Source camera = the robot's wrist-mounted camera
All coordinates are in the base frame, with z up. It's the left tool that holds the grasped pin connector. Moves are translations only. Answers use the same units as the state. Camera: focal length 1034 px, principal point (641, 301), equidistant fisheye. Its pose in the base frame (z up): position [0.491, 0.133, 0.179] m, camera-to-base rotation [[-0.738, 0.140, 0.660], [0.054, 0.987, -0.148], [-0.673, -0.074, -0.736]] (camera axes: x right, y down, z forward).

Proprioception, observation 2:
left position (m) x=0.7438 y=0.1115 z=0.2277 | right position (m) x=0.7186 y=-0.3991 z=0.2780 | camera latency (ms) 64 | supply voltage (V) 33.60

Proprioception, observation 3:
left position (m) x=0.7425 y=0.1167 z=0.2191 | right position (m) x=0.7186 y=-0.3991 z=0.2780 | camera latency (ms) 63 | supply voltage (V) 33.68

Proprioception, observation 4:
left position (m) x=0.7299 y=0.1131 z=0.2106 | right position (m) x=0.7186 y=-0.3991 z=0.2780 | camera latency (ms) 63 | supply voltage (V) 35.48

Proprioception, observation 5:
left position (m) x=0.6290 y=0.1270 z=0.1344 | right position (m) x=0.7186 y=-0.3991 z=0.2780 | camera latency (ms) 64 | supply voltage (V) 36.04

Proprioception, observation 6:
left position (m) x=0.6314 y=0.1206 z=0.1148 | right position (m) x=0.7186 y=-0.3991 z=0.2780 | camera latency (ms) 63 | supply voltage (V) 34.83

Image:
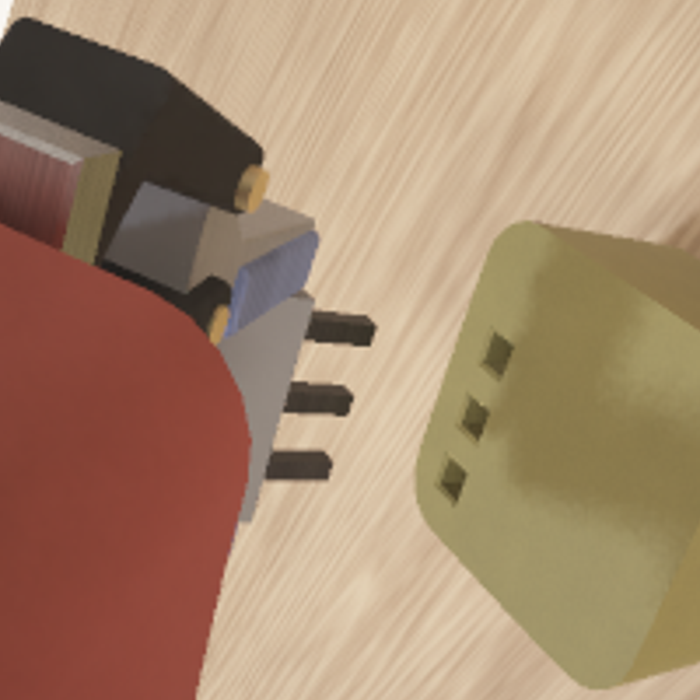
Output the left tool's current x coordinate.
0.6314 m
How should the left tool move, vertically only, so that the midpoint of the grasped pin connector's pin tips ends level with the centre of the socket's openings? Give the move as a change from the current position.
x=0.0000 y=0.0000 z=-0.0216
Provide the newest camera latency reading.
63 ms
